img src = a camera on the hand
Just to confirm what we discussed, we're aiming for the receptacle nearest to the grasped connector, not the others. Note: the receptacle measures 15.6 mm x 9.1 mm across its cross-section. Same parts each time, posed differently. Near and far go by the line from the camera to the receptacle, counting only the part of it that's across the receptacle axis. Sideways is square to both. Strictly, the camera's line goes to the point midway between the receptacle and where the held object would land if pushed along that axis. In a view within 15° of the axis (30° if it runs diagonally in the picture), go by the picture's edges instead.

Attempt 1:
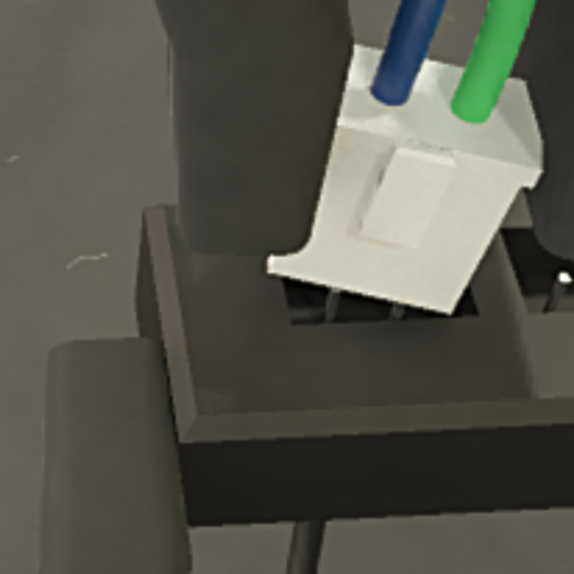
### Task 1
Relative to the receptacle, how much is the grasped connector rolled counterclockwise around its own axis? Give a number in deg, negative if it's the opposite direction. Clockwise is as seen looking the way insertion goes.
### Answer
-15.6
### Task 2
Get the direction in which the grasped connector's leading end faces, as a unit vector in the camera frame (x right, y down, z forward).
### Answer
[-0.08, 0.64, 0.76]

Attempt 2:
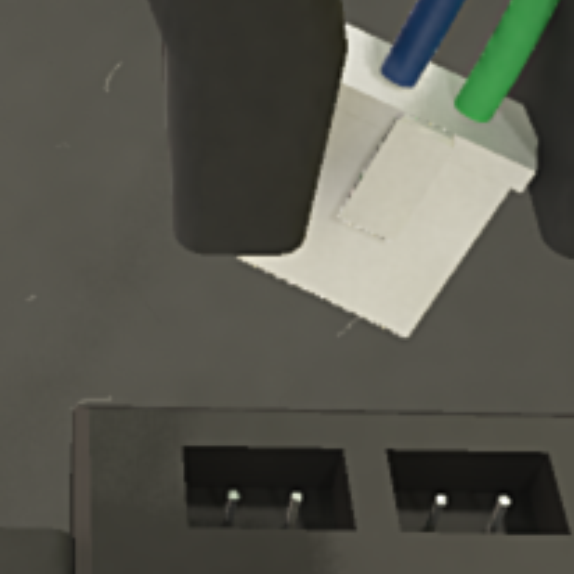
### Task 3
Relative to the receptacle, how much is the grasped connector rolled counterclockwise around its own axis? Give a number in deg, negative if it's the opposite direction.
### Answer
-19.0
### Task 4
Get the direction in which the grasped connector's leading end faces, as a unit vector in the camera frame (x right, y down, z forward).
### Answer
[-0.30, 0.74, 0.61]

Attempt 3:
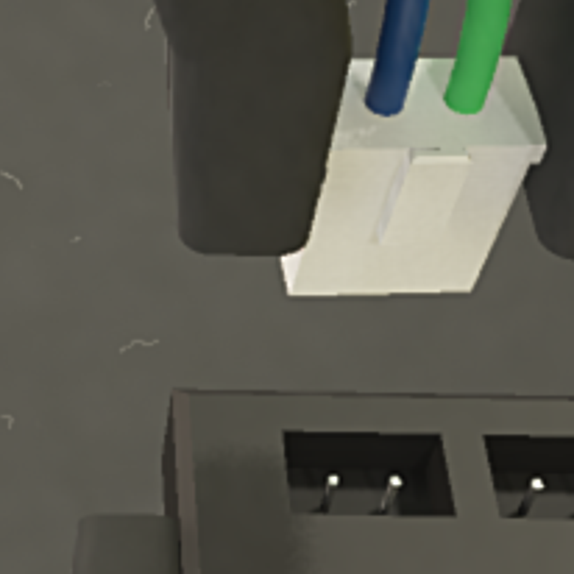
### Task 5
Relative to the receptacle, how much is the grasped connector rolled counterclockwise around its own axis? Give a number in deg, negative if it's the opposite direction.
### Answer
4.7
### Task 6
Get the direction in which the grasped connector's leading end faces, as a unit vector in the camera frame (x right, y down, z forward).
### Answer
[-0.02, 0.64, 0.77]

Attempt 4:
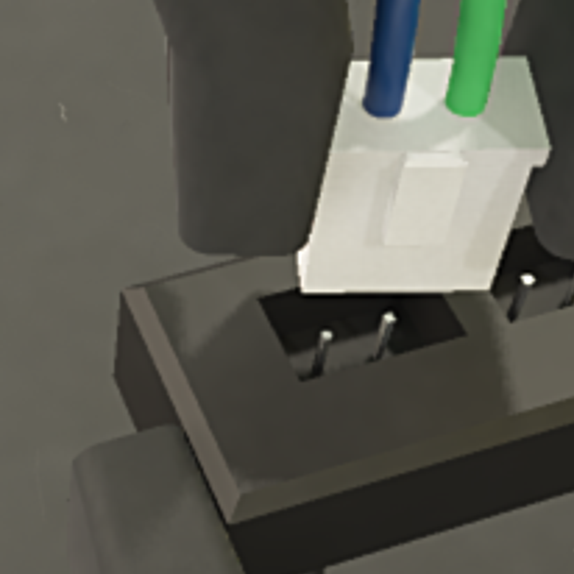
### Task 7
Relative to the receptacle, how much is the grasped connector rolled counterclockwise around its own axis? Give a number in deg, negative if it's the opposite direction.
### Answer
-18.9
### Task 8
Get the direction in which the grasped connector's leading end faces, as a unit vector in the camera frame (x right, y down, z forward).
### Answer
[0.07, 0.62, 0.78]

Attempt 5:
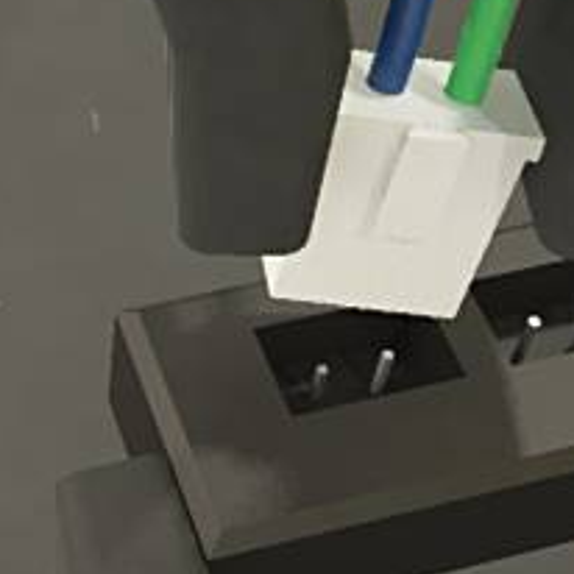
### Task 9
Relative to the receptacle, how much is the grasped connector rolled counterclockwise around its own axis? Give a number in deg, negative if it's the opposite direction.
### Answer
-15.8
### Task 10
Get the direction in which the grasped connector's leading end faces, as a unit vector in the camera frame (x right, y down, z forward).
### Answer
[-0.14, 0.78, 0.62]

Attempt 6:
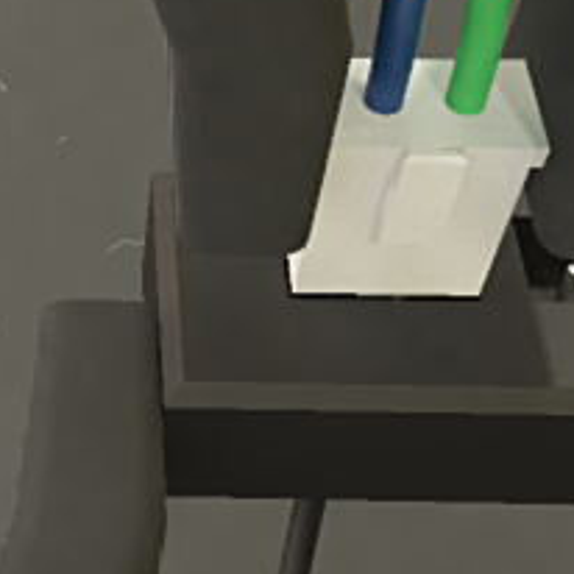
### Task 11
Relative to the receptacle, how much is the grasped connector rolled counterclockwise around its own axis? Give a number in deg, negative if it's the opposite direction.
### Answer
0.0
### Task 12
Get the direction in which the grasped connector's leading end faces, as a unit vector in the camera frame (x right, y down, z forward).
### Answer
[0.02, 0.64, 0.77]

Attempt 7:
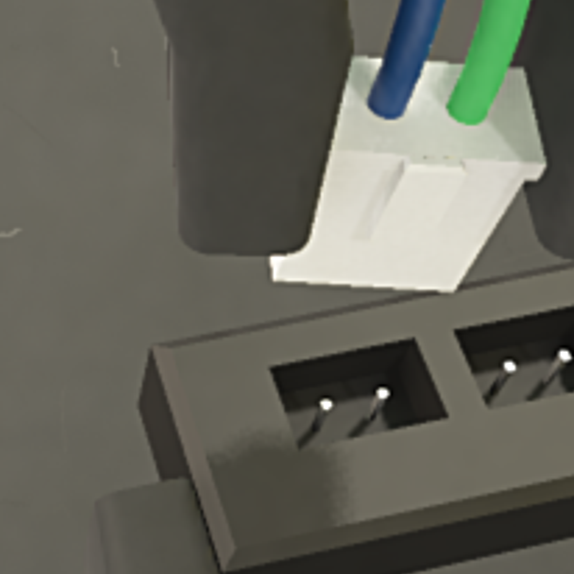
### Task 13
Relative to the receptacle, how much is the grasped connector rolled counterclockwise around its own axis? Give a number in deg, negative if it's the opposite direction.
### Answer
-14.3
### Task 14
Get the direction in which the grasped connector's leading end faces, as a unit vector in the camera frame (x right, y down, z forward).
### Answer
[-0.07, 0.57, 0.82]

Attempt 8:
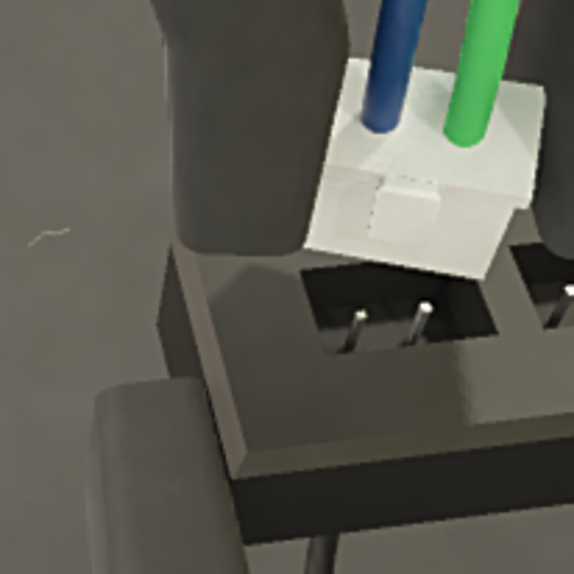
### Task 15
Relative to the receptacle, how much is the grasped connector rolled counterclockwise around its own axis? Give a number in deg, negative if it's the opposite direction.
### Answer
-23.5
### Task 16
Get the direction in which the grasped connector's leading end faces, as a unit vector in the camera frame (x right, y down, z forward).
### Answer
[0.16, 0.39, 0.91]
